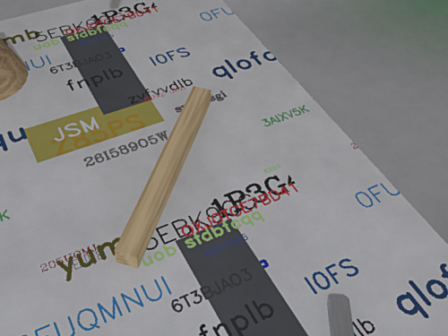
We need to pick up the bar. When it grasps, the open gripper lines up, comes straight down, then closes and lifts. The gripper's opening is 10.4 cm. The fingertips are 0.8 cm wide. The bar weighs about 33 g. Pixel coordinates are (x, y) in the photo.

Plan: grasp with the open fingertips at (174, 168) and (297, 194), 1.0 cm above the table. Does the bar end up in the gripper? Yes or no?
No
